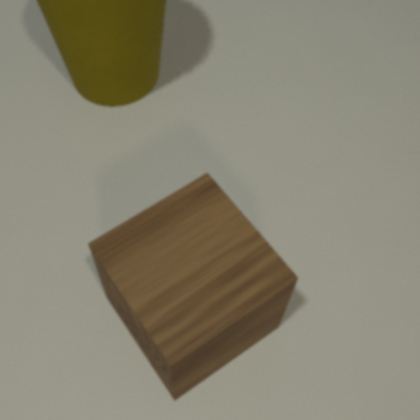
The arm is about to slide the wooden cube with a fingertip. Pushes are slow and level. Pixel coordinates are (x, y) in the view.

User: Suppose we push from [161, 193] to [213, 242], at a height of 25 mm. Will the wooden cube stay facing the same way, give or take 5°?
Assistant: No
